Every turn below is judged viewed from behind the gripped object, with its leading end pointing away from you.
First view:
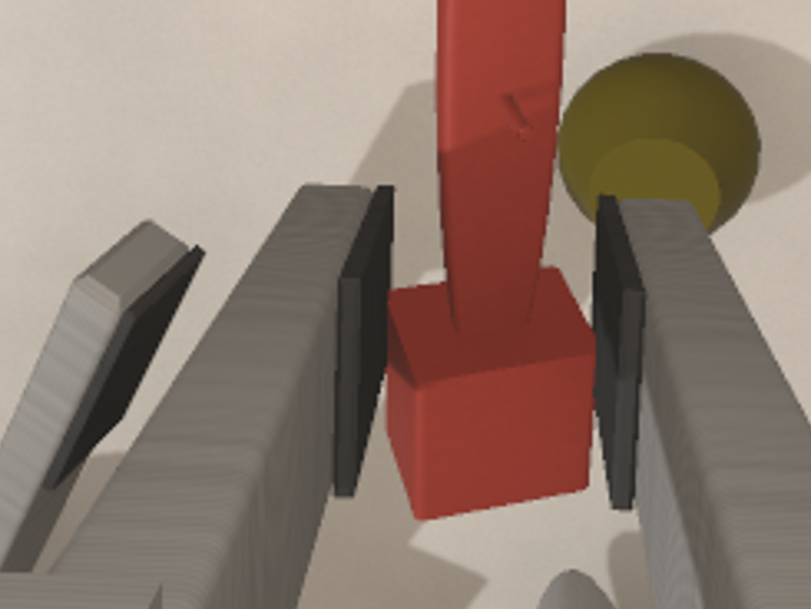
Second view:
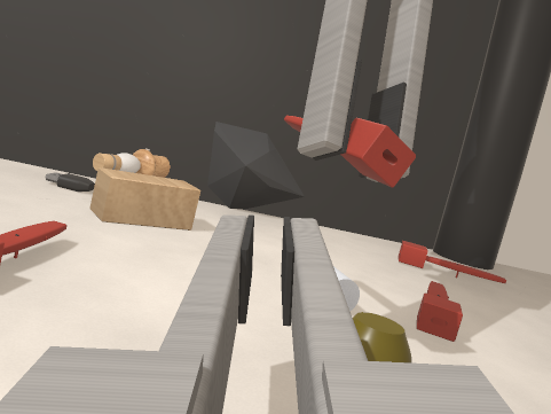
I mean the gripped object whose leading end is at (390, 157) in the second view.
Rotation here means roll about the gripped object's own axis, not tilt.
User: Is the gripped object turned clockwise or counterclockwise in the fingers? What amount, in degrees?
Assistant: 17.6 deg counterclockwise
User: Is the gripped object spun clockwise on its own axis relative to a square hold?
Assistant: No
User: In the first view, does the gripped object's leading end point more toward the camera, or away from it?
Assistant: Away
